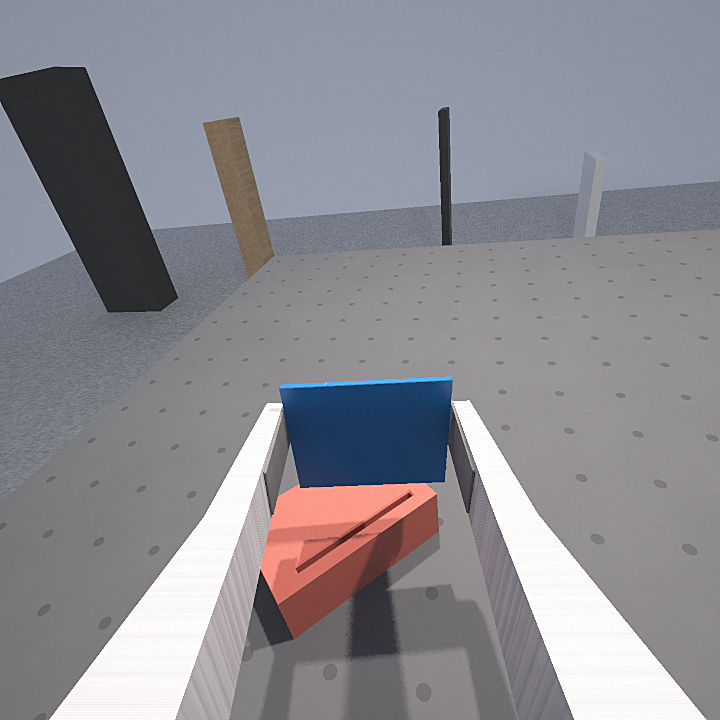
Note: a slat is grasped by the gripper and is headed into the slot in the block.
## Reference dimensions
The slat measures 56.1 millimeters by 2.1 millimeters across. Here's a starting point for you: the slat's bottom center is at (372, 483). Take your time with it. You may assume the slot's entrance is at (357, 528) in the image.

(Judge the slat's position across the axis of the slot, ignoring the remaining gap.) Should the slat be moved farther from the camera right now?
No
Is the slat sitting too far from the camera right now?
Yes
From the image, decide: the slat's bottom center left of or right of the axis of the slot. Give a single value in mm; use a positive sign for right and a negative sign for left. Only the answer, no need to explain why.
9.4
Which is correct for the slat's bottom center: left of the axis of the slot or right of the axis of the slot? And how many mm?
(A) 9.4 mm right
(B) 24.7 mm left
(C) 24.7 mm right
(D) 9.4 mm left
A
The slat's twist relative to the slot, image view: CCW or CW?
CW
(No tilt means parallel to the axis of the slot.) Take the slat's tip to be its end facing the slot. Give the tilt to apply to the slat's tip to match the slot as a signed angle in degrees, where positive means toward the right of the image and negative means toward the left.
+4.1°
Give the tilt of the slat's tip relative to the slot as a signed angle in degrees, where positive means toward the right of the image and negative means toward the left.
-4.1°
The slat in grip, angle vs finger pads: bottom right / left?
Right
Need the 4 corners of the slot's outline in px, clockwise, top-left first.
(294, 567), (408, 491), (412, 494), (297, 572)
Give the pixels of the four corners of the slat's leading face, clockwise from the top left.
(301, 484), (443, 478), (443, 482), (301, 488)
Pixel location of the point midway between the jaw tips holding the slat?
(368, 419)
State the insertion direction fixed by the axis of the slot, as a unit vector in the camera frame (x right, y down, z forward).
[0.14, 0.83, 0.54]
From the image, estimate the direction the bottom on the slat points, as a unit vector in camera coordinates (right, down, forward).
[0.06, 0.83, 0.56]
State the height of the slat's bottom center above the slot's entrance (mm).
21.6
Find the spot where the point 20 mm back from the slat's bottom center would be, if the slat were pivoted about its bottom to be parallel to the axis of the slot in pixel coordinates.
(365, 446)
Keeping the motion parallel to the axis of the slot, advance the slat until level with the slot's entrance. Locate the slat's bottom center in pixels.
(378, 518)
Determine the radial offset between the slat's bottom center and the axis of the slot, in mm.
9.8
